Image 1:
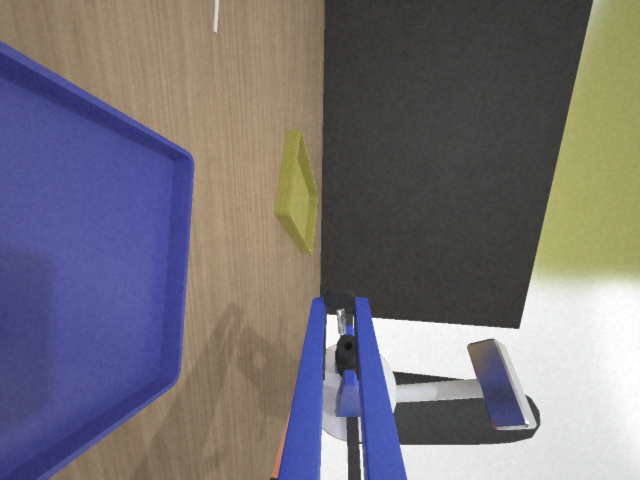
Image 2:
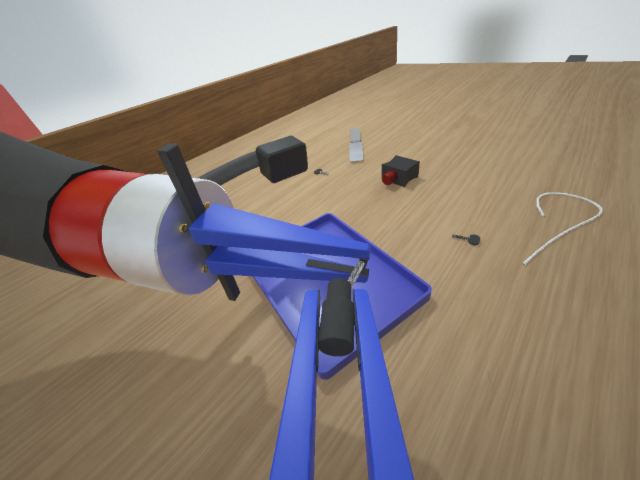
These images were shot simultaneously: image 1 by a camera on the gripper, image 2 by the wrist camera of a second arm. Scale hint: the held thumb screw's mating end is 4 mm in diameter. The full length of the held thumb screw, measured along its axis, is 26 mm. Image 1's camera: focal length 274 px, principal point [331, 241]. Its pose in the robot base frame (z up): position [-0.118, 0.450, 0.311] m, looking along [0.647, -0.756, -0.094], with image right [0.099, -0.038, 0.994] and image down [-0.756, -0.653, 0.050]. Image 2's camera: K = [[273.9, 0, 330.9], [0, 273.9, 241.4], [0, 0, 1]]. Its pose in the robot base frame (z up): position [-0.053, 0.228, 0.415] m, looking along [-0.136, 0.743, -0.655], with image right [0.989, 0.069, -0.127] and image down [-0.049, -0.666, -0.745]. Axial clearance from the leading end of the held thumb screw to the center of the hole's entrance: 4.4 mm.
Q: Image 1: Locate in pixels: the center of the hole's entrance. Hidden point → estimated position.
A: [348, 345]

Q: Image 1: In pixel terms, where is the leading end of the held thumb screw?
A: [342, 332]

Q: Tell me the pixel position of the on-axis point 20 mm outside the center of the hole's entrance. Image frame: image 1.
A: [347, 329]

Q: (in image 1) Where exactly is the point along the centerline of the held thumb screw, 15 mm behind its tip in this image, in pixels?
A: [340, 309]

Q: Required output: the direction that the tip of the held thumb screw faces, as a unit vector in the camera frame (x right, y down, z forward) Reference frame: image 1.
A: [0.07, 0.88, 0.47]

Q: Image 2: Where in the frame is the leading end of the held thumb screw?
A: [350, 283]

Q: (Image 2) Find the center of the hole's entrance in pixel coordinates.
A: [339, 285]

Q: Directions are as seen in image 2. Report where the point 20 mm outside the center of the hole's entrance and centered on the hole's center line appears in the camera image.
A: [341, 258]

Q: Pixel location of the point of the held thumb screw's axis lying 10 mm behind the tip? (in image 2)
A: [357, 270]

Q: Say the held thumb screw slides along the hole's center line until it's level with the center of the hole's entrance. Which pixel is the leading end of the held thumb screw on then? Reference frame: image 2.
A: [350, 289]

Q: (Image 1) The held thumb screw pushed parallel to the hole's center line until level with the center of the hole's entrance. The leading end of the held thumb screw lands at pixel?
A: [342, 335]

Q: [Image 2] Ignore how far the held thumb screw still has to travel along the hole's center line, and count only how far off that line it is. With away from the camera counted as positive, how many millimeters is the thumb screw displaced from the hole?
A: 2.6 mm

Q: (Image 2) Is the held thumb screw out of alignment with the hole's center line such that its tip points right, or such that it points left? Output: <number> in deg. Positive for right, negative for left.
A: -20.7

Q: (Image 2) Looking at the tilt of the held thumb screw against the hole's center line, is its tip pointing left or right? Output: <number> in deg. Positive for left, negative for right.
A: 20.7

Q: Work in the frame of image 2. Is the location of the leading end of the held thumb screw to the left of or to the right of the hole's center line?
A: Right

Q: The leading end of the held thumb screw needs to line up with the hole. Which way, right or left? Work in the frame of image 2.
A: Left
